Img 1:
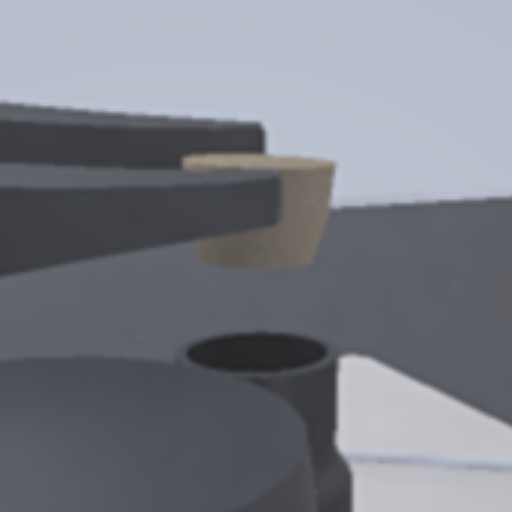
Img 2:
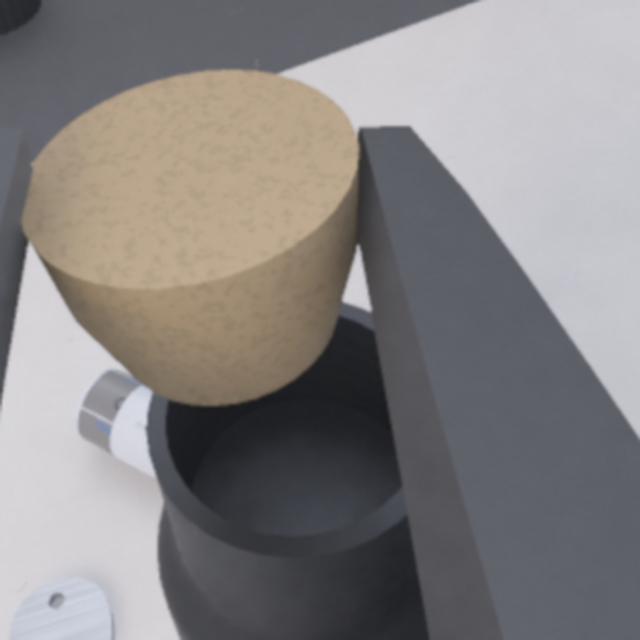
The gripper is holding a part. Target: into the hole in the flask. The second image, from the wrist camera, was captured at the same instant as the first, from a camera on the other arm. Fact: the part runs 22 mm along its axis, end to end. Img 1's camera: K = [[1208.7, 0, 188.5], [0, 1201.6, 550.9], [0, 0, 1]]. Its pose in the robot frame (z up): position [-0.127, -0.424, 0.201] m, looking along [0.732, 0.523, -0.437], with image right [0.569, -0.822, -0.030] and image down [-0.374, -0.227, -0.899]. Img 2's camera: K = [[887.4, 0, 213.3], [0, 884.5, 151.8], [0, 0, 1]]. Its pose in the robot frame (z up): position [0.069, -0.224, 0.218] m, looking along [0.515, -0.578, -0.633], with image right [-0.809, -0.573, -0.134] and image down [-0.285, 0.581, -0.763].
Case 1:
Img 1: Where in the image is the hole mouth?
(256, 351)
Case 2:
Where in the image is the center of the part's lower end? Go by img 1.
(255, 259)
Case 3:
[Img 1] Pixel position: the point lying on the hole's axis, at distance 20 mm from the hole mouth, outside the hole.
(256, 267)
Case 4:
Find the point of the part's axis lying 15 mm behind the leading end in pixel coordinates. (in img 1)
(258, 193)
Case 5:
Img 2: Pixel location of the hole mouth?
(292, 410)
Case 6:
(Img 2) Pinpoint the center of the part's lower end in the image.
(225, 311)
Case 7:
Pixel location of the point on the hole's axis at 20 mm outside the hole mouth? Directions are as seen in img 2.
(279, 310)
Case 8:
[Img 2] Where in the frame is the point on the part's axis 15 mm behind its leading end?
(199, 216)
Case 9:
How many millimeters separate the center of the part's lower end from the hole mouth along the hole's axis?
20.5 mm
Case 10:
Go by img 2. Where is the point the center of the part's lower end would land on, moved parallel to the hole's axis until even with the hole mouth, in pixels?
(244, 412)
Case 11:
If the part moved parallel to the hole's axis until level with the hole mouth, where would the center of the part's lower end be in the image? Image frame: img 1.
(256, 344)
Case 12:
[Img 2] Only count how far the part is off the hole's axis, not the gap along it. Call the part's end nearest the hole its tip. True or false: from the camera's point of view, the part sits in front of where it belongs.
False
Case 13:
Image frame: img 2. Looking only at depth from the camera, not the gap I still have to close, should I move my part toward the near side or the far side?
Toward the near side.
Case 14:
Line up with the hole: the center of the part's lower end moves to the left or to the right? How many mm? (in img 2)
6.3 mm right
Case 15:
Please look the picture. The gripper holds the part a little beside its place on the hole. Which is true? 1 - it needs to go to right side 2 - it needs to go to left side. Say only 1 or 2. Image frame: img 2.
1
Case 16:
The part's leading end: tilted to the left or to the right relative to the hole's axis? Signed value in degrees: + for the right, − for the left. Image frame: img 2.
3
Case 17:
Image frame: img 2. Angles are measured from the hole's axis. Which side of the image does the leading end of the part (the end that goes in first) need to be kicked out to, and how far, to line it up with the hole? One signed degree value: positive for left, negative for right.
3°
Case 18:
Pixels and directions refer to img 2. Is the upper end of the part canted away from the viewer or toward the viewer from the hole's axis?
away
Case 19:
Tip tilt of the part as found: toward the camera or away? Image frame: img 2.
As found, the tip is tilted 3° toward the camera.
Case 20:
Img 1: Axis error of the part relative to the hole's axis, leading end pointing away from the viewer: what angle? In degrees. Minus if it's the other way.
-3
